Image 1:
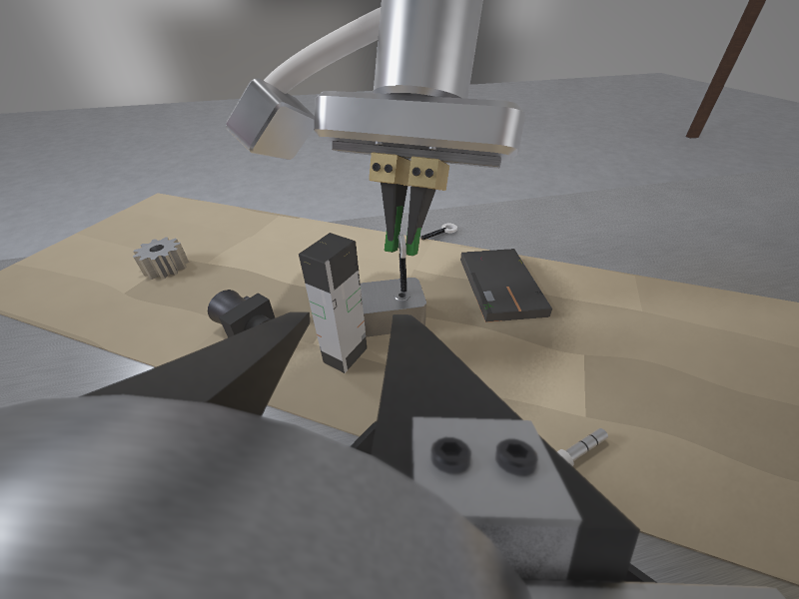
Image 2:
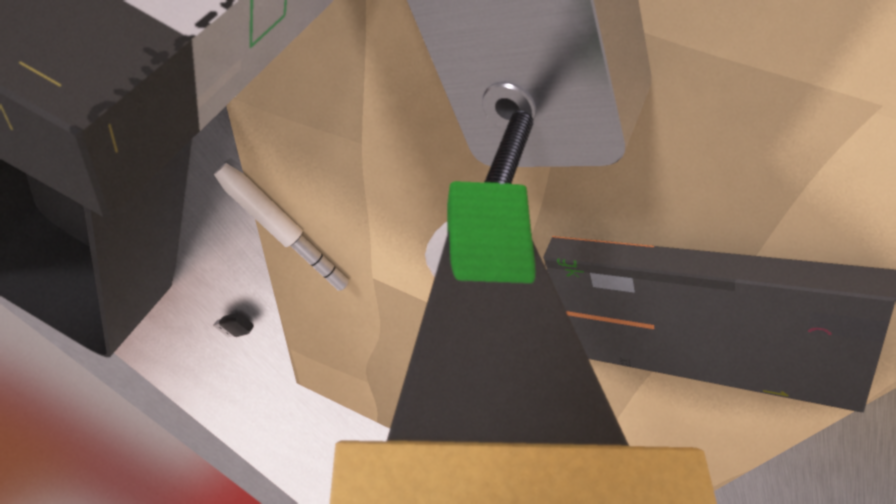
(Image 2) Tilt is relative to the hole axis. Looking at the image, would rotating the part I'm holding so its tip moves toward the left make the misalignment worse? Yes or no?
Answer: Yes
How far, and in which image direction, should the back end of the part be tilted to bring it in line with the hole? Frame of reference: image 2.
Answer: 5° to the left
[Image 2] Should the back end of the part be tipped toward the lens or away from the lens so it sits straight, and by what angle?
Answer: Away from the lens, 5°
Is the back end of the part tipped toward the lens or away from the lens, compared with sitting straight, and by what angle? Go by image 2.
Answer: Toward the lens, 5°
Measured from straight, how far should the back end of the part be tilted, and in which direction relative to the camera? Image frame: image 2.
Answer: 5°, away from the camera
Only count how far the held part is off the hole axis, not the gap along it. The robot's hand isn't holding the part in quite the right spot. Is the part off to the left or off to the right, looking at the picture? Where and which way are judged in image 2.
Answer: It's off to the right.
